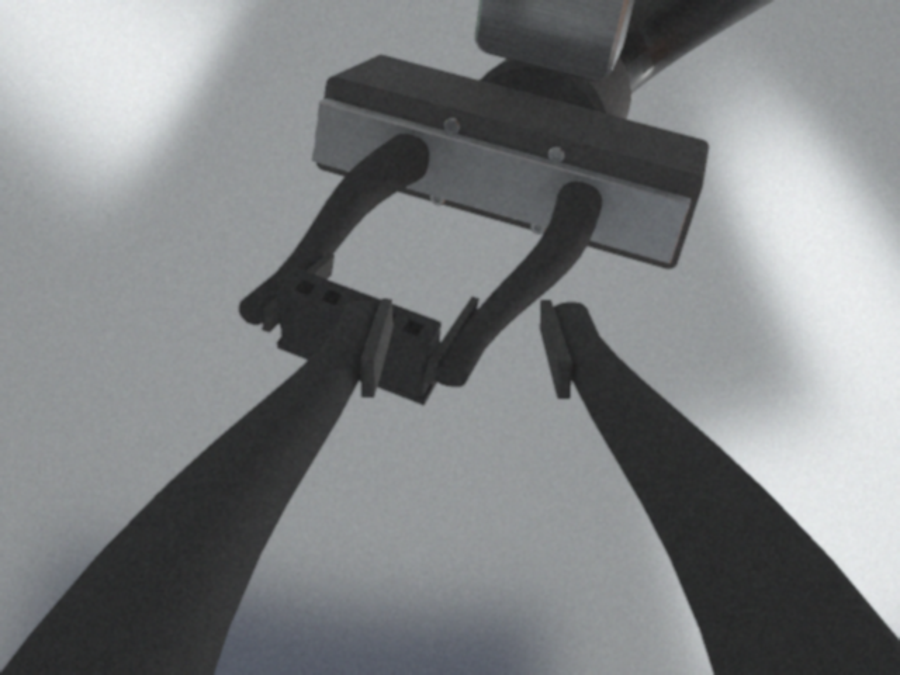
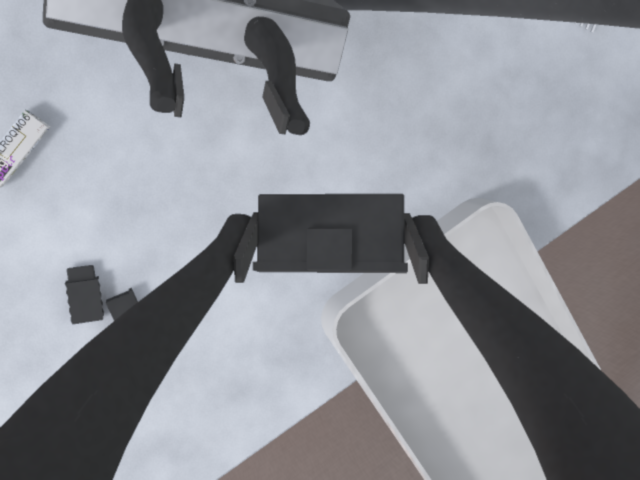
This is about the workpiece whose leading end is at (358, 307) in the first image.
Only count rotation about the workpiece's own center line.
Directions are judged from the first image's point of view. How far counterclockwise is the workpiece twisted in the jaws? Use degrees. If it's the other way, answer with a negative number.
-4
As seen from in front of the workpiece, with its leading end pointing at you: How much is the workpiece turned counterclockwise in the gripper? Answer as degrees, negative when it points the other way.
-4
